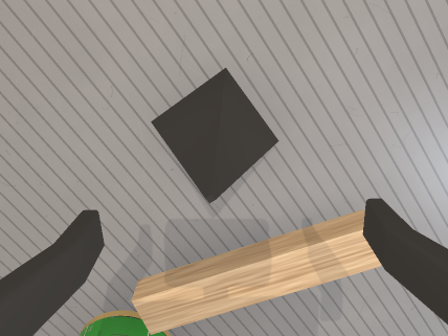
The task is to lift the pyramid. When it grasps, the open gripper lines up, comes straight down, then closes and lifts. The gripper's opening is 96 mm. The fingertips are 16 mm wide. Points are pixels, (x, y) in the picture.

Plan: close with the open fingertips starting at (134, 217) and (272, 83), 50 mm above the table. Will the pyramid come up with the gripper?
Yes
